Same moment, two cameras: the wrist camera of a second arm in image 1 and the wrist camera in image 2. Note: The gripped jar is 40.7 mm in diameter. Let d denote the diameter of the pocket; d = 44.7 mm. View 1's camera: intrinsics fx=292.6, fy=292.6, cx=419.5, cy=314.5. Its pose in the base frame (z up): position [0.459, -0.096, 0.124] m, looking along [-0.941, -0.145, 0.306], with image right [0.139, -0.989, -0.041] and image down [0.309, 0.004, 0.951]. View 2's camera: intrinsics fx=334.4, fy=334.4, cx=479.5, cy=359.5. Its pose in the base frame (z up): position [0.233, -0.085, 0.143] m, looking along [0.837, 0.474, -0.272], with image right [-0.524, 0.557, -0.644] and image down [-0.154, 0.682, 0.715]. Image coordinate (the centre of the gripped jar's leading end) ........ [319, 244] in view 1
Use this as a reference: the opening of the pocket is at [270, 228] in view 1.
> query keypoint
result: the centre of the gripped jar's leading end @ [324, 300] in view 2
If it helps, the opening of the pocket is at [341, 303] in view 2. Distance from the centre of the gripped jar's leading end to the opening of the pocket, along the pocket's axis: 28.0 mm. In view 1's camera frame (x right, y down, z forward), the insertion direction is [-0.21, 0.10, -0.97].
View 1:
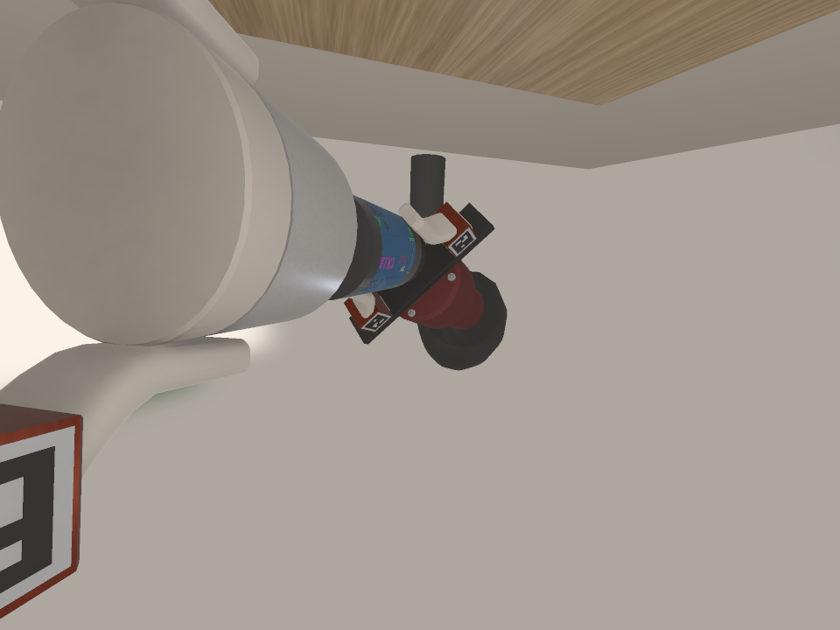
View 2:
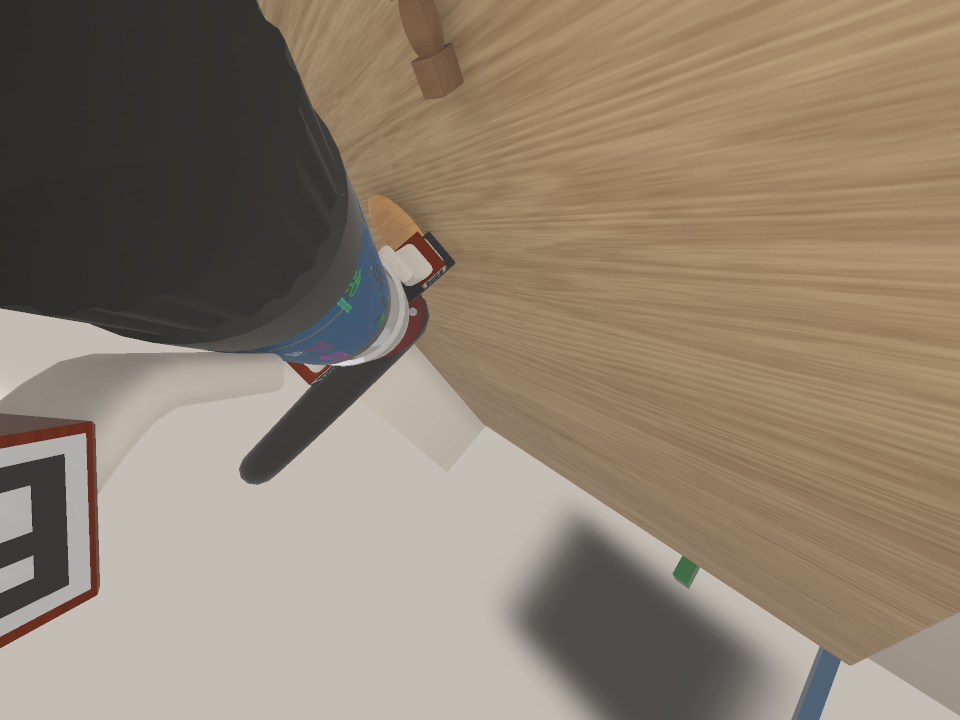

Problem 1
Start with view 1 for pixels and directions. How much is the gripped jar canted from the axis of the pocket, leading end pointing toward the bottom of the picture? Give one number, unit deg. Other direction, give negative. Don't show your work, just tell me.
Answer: 5

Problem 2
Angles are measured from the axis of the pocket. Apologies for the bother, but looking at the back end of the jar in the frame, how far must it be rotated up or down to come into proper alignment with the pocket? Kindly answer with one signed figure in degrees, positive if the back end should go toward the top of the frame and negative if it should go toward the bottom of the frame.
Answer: -5°

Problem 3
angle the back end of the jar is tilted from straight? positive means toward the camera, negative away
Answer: +3°

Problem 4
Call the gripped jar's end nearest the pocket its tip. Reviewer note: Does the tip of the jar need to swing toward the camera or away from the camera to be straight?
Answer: The tip needs to swing 3° toward the camera.

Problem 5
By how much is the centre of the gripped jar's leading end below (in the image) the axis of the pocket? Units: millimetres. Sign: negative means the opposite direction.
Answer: 0.9

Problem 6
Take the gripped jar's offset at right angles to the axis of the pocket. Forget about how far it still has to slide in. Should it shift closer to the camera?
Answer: Yes

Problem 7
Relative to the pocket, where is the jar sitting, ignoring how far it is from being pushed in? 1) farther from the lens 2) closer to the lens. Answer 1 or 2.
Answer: 1
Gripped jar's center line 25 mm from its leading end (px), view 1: [354, 248]
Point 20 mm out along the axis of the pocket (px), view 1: [313, 240]
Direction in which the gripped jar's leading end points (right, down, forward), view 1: [-0.29, 0.16, -0.94]
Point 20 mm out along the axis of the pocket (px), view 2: [326, 296]
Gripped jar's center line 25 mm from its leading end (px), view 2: [292, 275]
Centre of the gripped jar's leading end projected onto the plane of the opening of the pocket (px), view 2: [345, 309]
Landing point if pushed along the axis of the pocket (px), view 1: [261, 229]

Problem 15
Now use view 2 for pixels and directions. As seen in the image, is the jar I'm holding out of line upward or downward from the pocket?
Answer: downward

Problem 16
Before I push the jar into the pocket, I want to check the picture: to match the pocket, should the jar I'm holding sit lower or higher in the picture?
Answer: higher
